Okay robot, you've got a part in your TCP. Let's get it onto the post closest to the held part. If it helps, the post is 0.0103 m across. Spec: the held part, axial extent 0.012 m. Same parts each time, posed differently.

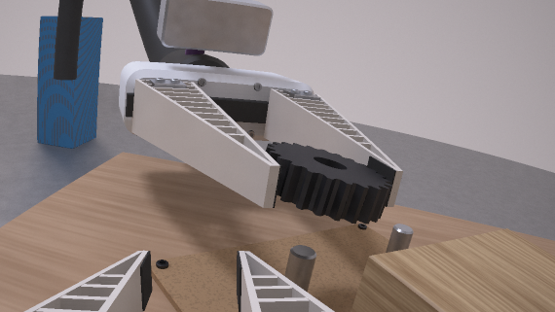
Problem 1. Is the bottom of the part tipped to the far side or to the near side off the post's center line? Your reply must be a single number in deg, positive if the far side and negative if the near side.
-3.8

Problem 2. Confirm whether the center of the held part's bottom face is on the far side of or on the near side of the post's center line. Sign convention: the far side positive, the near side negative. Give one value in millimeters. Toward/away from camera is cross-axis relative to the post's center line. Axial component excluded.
-1.0

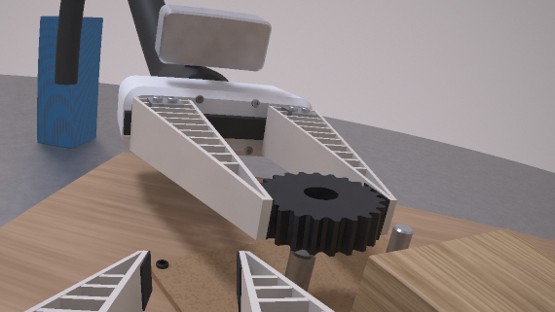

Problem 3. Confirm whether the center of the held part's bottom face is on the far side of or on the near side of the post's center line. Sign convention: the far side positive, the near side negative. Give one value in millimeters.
-3.2

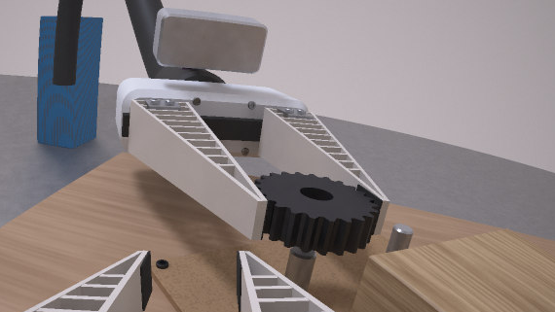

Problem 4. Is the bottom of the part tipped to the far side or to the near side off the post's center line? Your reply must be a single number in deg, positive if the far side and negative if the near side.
0.0

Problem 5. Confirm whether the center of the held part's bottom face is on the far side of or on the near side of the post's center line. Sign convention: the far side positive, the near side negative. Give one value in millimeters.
0.0
